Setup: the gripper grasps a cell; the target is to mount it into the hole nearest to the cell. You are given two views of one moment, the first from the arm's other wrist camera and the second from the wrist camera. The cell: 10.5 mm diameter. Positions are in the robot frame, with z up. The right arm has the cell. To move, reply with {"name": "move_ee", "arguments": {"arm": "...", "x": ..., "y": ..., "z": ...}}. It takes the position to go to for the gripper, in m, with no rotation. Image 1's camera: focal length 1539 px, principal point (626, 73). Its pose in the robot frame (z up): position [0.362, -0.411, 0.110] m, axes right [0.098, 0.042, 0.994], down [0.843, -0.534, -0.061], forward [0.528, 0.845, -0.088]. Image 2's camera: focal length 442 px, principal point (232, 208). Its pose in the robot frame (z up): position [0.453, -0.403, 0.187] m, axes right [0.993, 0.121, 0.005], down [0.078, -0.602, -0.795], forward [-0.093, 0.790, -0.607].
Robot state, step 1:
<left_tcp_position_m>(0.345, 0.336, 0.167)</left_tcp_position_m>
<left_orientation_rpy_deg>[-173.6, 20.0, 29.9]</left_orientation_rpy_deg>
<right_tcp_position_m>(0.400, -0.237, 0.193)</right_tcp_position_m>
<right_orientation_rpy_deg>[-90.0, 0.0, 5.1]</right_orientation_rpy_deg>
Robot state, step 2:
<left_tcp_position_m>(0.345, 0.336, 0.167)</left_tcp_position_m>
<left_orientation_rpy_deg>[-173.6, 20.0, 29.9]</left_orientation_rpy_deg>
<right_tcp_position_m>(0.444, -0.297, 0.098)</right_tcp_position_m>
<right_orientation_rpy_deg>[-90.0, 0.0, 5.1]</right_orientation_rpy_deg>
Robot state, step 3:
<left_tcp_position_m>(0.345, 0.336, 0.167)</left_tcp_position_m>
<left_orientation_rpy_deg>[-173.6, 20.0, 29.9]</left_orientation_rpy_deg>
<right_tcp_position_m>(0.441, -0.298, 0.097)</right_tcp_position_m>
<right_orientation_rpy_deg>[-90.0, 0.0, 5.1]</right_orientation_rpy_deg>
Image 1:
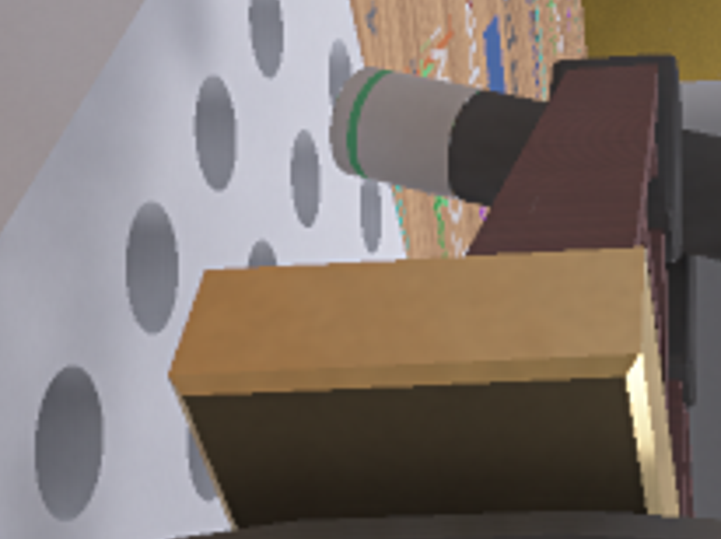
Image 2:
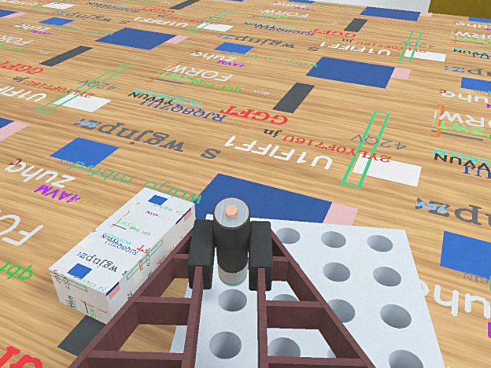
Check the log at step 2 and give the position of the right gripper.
(0.444, -0.297, 0.098)

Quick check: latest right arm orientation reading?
[-90.0, 0.0, 5.1]

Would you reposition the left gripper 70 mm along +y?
{"name": "move_ee", "arguments": {"arm": "left", "x": 0.345, "y": 0.406, "z": 0.167}}
